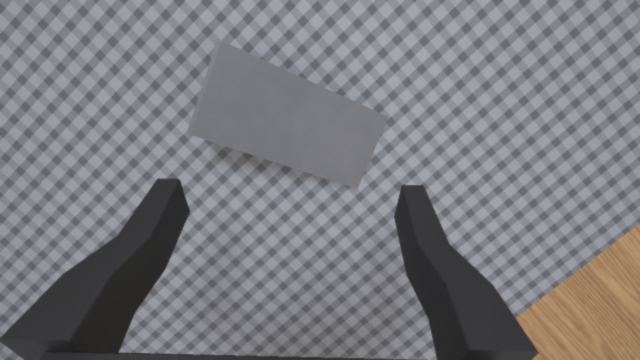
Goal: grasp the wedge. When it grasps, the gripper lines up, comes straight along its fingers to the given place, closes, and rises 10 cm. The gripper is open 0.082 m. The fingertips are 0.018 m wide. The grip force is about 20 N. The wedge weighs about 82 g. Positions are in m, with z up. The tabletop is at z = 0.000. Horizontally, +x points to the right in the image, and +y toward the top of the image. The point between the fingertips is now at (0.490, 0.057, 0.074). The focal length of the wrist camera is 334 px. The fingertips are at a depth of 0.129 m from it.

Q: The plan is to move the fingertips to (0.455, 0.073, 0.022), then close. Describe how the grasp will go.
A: It slips out of the fingers as they lift.

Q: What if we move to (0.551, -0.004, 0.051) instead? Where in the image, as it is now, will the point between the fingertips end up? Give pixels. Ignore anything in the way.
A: (422, 309)

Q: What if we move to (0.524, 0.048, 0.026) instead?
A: (363, 194)
